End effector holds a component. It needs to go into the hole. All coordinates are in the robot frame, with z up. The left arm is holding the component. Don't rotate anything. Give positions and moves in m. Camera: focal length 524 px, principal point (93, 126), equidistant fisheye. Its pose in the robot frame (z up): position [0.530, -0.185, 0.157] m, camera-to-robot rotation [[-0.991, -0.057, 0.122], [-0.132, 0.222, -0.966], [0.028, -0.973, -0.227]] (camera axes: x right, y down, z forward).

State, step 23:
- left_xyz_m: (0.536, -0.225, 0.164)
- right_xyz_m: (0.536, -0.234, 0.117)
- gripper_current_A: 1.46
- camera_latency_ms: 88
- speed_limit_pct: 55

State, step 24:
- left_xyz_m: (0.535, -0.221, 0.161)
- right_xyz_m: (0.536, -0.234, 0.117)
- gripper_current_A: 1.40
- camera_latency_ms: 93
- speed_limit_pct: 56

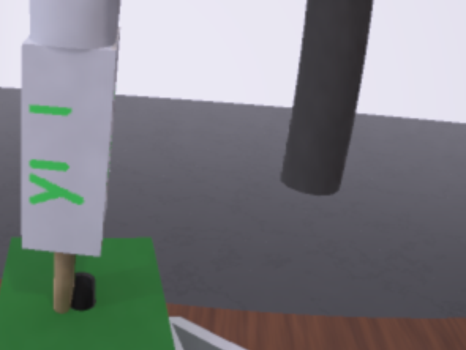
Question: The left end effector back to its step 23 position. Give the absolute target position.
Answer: (0.536, -0.225, 0.164)

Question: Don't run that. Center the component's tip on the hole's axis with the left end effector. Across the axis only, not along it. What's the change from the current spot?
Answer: (-0.001, -0.001, 0.000)

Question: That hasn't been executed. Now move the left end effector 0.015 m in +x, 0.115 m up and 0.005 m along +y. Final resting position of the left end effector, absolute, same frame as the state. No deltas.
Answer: (0.550, -0.216, 0.276)
